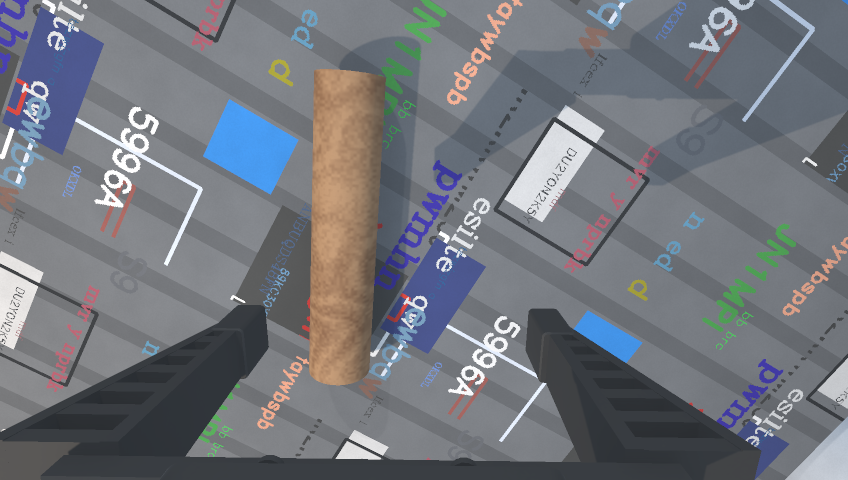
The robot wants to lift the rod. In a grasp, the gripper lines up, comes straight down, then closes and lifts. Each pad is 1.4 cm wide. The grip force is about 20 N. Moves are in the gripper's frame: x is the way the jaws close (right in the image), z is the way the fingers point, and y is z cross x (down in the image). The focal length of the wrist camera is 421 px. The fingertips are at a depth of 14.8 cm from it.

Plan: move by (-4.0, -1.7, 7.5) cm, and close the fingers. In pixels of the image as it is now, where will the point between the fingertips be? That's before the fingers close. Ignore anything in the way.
(328, 232)

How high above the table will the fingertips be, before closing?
1.9 cm

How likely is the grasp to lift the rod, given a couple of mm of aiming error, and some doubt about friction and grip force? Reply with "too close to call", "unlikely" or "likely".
too close to call

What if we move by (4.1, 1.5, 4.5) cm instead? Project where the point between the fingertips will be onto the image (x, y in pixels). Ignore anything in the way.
(492, 315)

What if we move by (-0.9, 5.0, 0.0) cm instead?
(375, 449)

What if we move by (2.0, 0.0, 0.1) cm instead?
(454, 328)
